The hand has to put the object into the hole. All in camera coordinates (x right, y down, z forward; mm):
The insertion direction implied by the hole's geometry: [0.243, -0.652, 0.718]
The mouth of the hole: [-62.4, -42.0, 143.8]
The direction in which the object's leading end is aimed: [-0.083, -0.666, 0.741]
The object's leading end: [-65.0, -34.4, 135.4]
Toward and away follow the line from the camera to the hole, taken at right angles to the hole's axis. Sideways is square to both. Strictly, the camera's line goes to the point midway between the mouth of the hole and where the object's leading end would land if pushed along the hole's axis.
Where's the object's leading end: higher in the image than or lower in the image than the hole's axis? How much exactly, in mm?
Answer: 0 mm
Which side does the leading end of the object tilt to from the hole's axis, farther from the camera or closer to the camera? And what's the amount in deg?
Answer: 15.8° farther
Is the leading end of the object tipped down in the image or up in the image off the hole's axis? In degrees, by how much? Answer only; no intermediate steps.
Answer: 10.5° up
